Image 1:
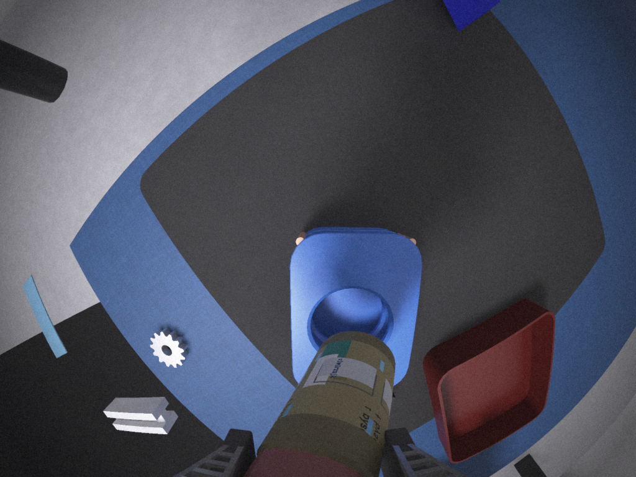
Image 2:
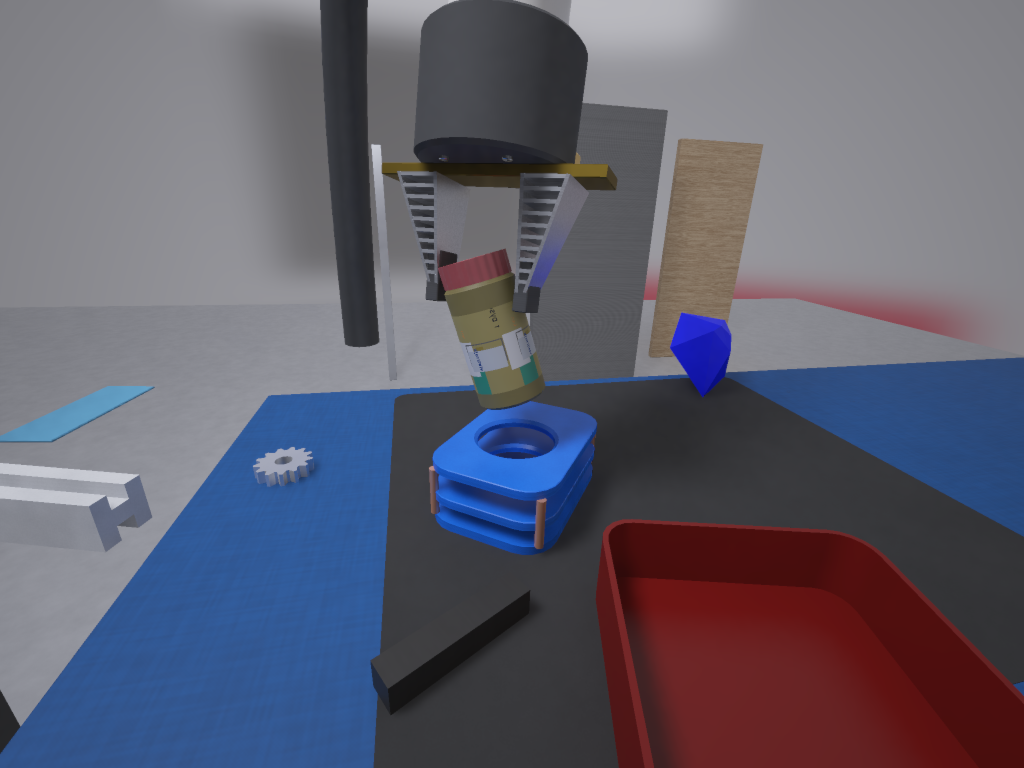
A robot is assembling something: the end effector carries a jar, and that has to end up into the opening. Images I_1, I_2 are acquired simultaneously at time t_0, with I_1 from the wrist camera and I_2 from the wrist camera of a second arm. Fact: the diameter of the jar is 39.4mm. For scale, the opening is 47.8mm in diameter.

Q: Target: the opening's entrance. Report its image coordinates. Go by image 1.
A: x=351, y=327

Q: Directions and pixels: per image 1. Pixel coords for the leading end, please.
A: x=356, y=362

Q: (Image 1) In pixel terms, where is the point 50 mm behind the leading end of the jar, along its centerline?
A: x=328, y=440

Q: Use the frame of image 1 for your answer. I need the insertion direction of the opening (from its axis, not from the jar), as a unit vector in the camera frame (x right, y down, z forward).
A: [0.00, -0.13, 0.99]

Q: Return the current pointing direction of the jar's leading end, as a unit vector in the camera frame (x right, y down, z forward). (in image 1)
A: [0.30, -0.19, 0.93]

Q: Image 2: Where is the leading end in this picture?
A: x=513, y=396

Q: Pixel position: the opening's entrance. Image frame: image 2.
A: x=516, y=437

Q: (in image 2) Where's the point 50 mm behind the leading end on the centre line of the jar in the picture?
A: x=488, y=313

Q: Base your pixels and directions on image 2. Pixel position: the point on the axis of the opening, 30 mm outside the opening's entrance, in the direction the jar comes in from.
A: x=517, y=391

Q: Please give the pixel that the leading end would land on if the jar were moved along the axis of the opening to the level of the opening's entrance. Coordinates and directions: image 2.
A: x=512, y=440

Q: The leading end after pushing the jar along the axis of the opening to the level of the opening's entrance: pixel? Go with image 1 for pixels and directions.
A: x=350, y=335

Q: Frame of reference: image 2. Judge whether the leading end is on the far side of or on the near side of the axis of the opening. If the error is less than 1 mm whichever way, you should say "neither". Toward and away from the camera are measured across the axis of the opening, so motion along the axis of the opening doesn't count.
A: near side

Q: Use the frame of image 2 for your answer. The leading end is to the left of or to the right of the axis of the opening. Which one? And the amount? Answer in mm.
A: left, 2.5 mm

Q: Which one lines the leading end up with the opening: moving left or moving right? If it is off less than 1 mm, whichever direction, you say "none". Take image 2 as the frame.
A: right

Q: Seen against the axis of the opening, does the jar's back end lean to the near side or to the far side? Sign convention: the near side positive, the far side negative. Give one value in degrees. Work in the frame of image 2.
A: -3.7

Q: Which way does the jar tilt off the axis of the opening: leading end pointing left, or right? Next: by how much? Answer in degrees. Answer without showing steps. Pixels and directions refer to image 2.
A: right, 17.5°

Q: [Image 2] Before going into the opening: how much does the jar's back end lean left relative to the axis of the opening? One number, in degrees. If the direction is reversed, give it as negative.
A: 17.5
